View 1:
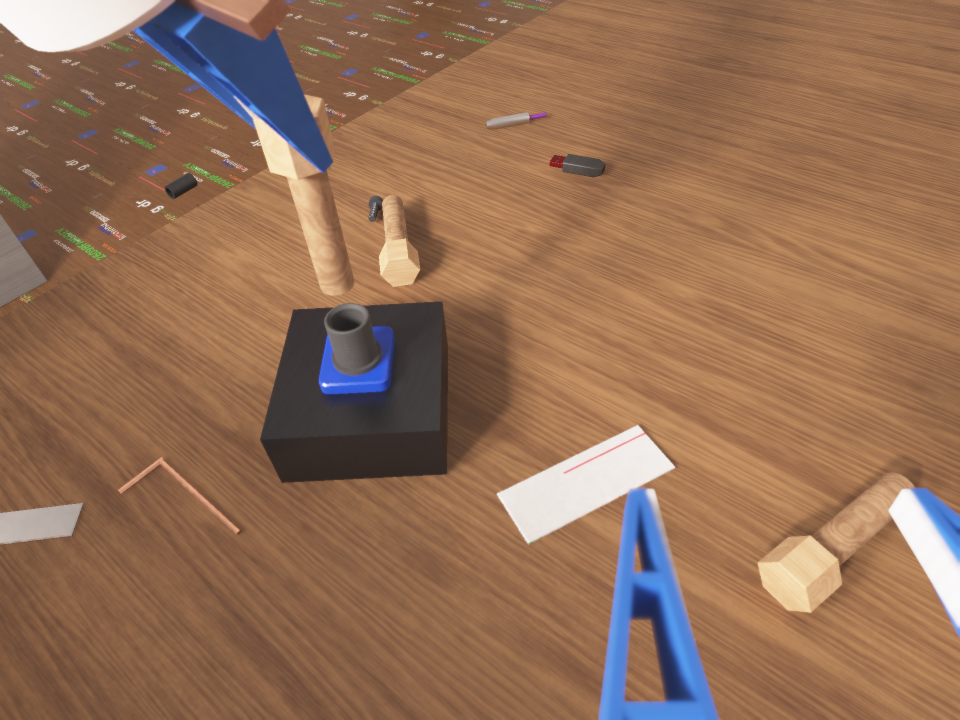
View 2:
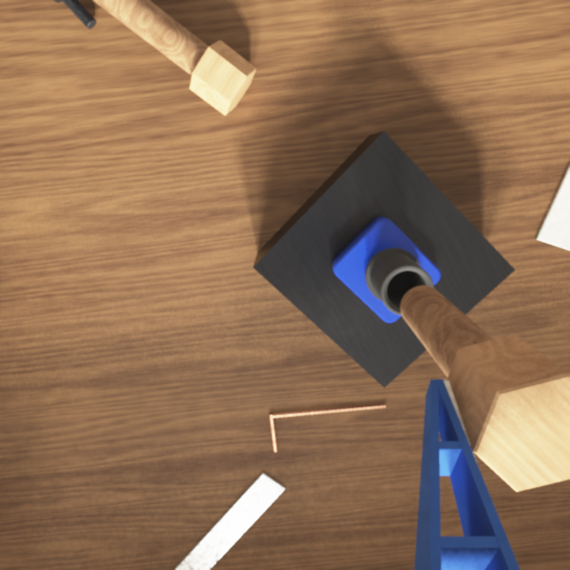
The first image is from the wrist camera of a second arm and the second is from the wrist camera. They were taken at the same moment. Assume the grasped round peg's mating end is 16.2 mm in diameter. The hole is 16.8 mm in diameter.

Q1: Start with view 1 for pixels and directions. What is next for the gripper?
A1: It's lined up and straight, so guide it straight in.
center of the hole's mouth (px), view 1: (346, 317)
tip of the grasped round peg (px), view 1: (337, 284)
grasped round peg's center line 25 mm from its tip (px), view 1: (325, 240)
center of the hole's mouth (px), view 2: (407, 291)
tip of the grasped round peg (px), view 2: (421, 306)
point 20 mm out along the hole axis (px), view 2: (421, 305)
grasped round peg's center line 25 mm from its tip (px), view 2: (443, 329)
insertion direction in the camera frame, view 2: [0.00, -0.26, 0.97]
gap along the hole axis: 21.4 mm
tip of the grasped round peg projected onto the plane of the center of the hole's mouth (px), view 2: (407, 290)
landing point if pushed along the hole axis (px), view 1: (346, 317)
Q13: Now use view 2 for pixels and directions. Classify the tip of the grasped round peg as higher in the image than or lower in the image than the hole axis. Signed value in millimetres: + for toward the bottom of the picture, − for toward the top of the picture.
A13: -0.1
